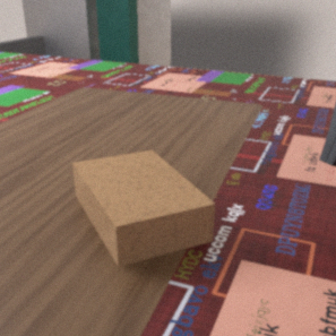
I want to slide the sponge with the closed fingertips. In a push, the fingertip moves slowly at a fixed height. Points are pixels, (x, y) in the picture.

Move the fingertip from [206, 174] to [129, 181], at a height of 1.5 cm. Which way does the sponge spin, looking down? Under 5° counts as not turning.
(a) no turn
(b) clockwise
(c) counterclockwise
c
